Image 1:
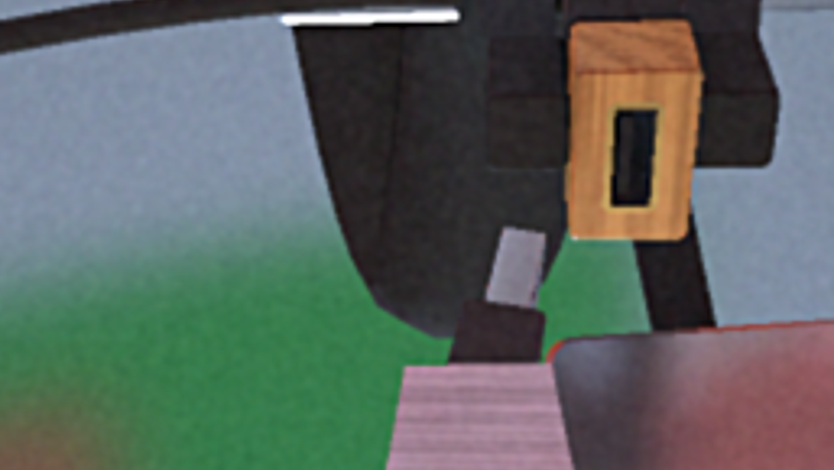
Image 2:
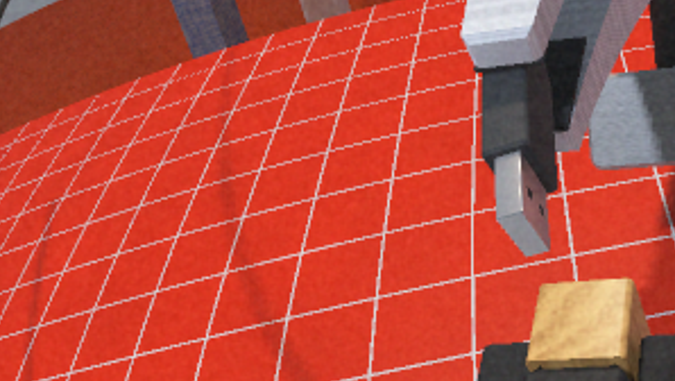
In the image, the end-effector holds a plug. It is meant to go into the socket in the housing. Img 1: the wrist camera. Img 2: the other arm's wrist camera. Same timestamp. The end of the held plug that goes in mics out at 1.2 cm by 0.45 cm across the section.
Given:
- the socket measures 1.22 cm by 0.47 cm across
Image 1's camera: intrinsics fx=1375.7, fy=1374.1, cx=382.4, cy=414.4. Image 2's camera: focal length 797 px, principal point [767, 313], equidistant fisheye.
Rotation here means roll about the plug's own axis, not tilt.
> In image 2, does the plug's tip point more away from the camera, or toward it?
toward
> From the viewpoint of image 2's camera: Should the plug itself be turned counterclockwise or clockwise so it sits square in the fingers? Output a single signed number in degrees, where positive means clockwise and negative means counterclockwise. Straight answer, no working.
4
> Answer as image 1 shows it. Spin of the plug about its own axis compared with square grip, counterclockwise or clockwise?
clockwise
